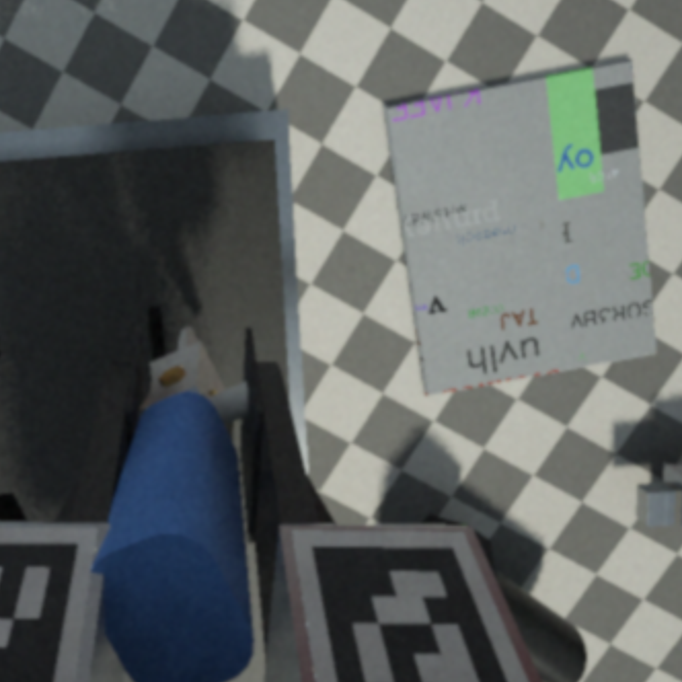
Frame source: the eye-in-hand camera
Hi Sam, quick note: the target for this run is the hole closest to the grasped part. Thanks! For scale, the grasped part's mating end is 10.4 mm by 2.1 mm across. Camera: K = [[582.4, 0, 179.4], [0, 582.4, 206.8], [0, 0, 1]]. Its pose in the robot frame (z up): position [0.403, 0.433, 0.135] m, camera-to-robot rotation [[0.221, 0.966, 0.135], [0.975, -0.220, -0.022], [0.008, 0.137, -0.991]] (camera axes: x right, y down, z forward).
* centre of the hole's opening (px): [156, 334]
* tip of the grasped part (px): [198, 352]
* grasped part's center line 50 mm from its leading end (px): [176, 557]
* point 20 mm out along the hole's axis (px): [152, 378]
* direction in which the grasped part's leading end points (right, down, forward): [0.07, -0.14, 0.99]
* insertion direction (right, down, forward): [-0.01, -0.14, 0.99]
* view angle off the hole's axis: 20°
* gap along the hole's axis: 8.0 mm
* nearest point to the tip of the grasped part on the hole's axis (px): [155, 349]
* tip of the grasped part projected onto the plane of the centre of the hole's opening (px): [196, 336]

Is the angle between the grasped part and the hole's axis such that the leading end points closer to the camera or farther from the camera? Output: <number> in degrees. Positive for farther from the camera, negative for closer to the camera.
0

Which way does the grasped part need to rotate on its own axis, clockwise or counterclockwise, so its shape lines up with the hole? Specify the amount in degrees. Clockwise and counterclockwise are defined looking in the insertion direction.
clockwise, 22°

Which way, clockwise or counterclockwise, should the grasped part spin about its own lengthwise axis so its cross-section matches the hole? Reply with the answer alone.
clockwise

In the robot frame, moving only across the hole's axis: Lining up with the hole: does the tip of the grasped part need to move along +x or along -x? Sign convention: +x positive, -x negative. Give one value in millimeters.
-2.2

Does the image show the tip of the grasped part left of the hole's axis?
no

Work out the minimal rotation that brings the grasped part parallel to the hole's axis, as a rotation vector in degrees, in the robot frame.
[-5, 1, 0]

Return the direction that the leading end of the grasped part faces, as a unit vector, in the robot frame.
[0.01, 0.08, -1.00]

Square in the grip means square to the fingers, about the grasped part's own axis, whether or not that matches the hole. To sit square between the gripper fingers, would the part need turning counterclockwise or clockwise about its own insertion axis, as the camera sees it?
Clockwise

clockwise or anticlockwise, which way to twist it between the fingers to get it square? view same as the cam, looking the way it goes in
clockwise

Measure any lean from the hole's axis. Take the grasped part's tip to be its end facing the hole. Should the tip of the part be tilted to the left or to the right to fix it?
The tip should be tilted to the left.

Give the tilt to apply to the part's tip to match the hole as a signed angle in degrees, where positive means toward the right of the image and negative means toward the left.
-5°

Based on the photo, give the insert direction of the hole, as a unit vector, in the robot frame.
[0.00, 0.00, -1.00]
